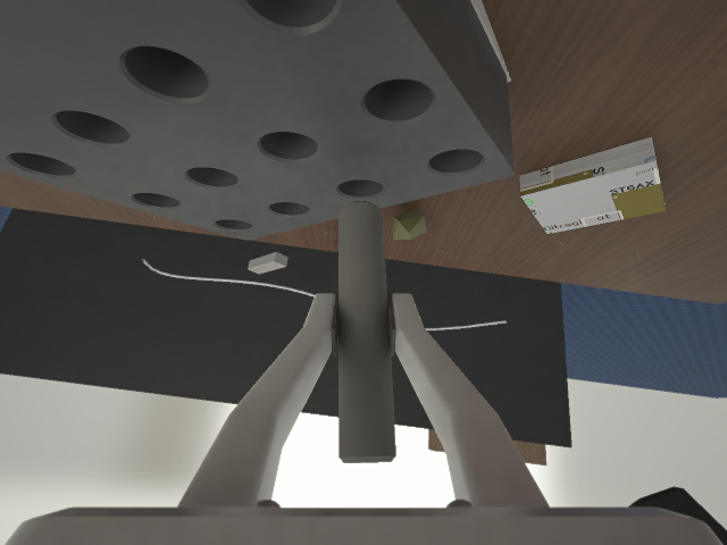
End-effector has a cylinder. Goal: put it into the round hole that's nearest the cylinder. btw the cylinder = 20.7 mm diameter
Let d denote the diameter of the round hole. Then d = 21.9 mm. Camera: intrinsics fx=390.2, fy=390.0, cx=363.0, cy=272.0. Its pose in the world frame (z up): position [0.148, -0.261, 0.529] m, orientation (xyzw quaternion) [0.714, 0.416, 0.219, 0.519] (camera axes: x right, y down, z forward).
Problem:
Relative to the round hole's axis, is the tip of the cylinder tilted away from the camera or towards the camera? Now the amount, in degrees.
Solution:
15° away
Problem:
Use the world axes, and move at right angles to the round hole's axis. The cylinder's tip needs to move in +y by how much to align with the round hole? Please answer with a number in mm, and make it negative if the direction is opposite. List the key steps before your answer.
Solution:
Move right ≈ 0.2 mm, along [0.56, 0.82, -0.12]
Move away from the camera ≈ 3.6 mm, along [0.80, -0.58, -0.17]
y: 0.2 × 0.82 + 3.6 × -0.58 = -1.9 mm
Answer: -1.9
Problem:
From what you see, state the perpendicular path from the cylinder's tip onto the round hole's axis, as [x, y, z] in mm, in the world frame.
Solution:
[3.0, -1.9, -0.7]
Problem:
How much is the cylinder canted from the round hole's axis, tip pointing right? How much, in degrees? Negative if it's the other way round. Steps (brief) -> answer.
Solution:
Tip at x=360, y=211
50 mm back along its center line: x=363, y=310
If it were straight, that would be at x=360, y=316
The difference has a component of 3.0 px right
At about 2.3 px/mm, that's 3.0 / 2.3 = 1.3 mm
Its tail end leans asin(1.3 / 50) = 1° that way, so its tip points left
Answer: -1
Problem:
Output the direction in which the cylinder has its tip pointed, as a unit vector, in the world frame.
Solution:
[-0.02, -0.17, -0.99]
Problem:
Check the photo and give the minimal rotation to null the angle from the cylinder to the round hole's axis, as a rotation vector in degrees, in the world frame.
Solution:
[10, 11, -2]
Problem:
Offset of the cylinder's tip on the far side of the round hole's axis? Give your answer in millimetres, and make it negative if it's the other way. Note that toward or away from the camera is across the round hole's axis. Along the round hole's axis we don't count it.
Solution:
-3.6
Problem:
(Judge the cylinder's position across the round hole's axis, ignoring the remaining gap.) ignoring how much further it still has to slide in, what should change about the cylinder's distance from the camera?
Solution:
make it farther
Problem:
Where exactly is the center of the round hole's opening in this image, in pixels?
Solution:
x=360, y=190
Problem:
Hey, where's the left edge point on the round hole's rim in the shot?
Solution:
x=338, y=190
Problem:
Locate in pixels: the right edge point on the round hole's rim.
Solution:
x=383, y=190
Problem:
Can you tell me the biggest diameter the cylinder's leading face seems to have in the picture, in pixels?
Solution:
35
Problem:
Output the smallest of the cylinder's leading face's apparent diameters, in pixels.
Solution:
20
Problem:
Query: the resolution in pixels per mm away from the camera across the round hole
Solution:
0.8
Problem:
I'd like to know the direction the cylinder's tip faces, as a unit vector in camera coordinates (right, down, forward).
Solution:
[-0.03, -0.90, 0.44]
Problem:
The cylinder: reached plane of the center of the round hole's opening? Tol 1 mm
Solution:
no
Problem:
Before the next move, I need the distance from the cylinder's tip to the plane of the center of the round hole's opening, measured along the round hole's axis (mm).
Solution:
12.3
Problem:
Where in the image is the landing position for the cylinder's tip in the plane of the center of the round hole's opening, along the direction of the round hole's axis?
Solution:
x=360, y=187
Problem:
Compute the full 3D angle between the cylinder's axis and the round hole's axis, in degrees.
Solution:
15
